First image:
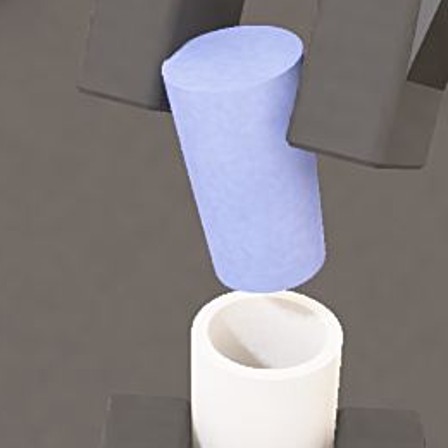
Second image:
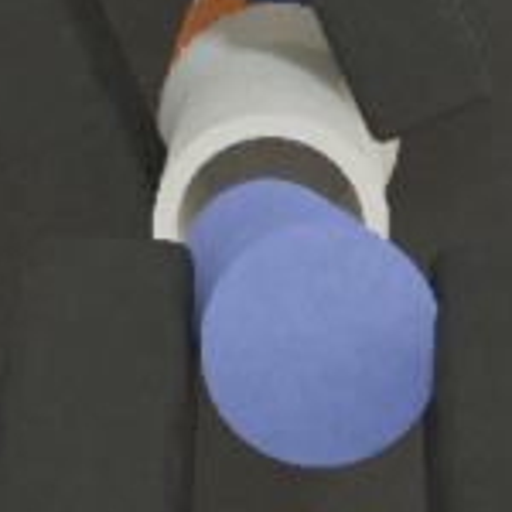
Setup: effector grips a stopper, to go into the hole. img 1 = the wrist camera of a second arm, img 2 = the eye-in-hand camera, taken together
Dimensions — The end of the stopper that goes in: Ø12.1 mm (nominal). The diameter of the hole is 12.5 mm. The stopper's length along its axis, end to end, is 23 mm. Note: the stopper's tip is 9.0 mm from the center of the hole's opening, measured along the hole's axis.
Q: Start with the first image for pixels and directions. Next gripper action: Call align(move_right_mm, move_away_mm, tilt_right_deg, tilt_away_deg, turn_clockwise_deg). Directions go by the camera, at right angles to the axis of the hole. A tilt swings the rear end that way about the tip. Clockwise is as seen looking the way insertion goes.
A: align(0.0, 0.0, 11, 3, 0)
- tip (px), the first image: (269, 259)
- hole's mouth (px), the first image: (267, 331)
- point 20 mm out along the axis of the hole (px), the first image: (273, 163)
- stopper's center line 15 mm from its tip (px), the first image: (245, 130)
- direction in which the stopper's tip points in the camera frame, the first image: [0.19, 0.83, 0.52]
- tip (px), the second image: (267, 268)
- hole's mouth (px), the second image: (270, 228)
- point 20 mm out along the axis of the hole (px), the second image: (263, 324)
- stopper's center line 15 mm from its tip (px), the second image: (301, 316)
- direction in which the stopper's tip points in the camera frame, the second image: [-0.07, 0.01, 1.00]
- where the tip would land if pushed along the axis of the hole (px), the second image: (270, 228)
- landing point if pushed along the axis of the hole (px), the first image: (266, 331)
